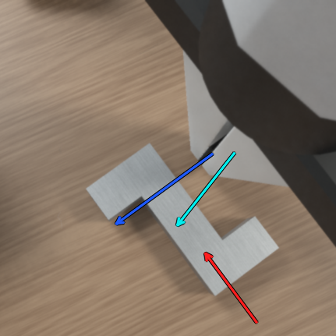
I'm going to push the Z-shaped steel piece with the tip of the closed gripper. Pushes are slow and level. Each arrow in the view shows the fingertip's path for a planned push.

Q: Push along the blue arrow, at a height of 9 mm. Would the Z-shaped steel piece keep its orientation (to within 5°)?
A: No

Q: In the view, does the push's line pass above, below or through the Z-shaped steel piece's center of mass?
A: Above it

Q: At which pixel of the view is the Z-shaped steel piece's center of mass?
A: (180, 219)

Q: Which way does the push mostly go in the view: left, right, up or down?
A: left

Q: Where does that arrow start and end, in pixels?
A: From (212, 154) to (116, 223)
